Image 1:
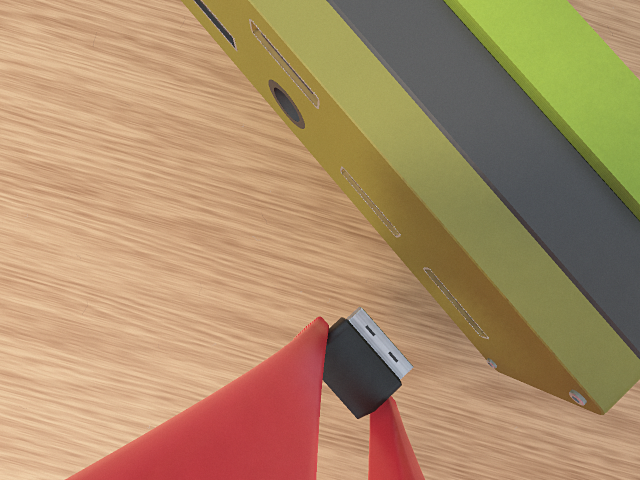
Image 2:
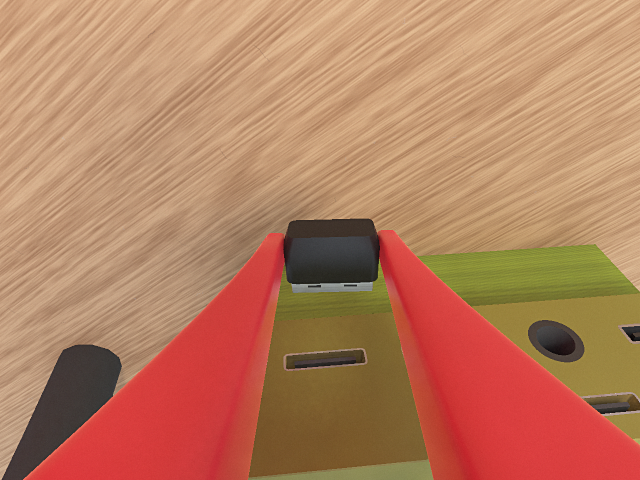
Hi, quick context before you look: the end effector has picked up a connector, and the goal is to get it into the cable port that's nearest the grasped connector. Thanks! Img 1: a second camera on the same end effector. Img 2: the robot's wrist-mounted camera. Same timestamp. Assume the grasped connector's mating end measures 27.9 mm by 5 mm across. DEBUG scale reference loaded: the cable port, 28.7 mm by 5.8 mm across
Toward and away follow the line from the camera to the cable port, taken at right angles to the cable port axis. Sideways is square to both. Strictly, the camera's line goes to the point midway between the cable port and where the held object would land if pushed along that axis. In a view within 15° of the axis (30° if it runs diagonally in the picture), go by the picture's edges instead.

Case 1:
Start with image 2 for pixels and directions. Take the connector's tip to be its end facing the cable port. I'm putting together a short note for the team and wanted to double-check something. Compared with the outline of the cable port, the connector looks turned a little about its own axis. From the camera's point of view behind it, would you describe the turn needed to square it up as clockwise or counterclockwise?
Counterclockwise
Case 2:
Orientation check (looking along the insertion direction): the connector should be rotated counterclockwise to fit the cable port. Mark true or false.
True
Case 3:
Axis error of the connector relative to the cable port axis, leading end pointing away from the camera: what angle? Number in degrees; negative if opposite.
0
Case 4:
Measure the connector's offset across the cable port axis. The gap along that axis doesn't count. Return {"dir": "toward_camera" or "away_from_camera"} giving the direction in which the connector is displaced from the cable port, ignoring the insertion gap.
{"dir": "away_from_camera"}
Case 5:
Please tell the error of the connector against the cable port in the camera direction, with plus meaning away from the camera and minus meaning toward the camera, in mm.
+13.4 mm
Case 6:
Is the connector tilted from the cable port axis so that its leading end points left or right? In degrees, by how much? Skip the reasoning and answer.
2° right
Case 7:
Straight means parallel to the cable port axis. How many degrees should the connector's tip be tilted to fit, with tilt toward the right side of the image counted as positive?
-2°
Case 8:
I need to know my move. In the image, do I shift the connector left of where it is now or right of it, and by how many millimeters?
Left of it, 2.2 mm
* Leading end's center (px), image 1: (386, 336)
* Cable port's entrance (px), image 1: (455, 302)
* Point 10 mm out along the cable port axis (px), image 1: (433, 322)
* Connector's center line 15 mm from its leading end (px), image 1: (355, 365)
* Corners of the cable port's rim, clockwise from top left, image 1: (424, 269), (429, 269), (488, 337), (480, 335)
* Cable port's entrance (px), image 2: (325, 359)
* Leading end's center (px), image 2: (332, 287)
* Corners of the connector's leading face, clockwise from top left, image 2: (292, 283), (371, 281), (372, 291), (292, 293)
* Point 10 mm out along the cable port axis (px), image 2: (325, 342)
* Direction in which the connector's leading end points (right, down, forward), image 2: [0.03, 0.77, 0.63]
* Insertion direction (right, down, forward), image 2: [0.01, 0.78, 0.63]
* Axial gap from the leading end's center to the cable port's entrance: 23.4 mm
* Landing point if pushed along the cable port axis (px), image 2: (331, 330)
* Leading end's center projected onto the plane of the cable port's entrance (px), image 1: (435, 293)
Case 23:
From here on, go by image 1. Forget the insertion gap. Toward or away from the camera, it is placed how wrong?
Too far away from the camera
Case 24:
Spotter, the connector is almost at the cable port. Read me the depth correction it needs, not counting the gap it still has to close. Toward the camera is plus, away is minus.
+11.8 mm
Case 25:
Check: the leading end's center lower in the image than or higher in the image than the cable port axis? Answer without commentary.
Higher
